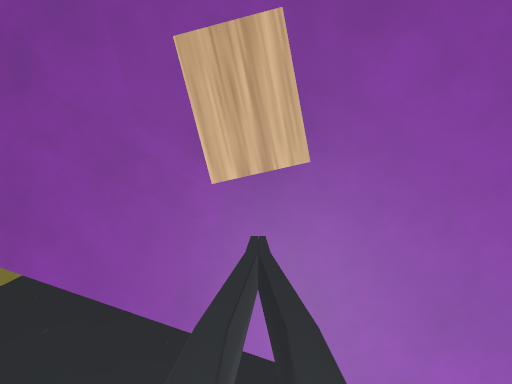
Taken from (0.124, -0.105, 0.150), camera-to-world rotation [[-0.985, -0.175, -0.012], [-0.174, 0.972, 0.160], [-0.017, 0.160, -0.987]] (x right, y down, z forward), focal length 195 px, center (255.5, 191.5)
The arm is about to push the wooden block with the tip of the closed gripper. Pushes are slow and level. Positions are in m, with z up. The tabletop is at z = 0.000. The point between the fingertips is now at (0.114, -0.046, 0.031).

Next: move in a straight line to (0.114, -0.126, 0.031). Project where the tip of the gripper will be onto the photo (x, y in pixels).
(282, 126)

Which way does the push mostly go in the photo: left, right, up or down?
up

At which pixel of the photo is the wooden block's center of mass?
(247, 111)

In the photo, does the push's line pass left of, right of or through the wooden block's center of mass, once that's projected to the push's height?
Right of it

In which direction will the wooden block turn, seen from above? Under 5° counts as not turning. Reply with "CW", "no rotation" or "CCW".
CCW

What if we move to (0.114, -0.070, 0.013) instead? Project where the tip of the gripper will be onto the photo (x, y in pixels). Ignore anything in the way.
(264, 210)

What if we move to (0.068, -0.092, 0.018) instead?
(336, 193)
